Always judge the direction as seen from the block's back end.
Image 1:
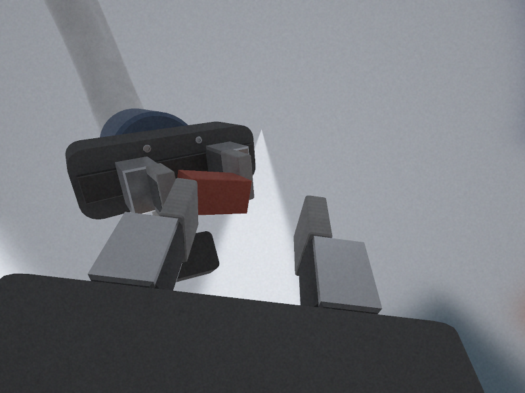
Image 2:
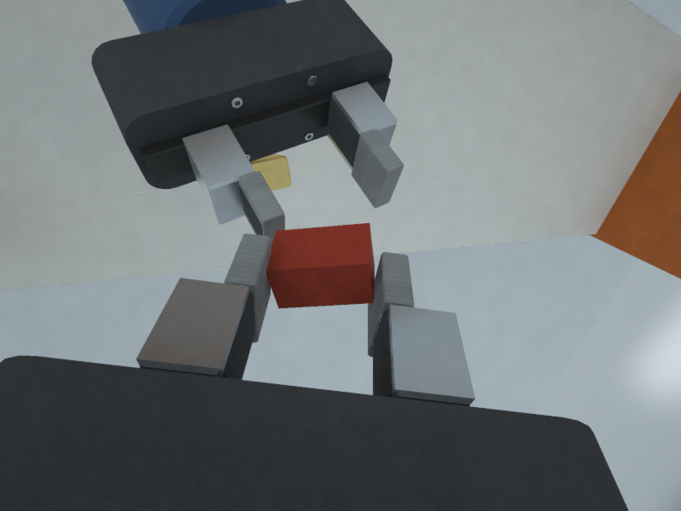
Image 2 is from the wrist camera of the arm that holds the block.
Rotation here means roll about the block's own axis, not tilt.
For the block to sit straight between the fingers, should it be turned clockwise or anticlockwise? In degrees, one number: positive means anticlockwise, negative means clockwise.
-15.4

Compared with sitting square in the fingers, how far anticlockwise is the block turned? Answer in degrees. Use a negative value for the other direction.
15.4

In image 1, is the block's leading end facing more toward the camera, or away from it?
Toward
